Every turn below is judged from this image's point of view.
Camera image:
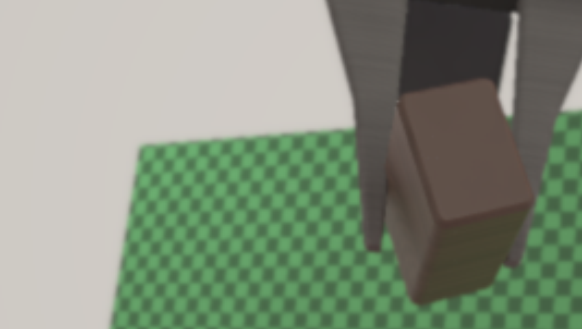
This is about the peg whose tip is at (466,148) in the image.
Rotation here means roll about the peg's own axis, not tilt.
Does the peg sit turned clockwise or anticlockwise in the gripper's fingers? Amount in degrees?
Anticlockwise, 21°
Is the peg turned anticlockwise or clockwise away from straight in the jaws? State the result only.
Anticlockwise
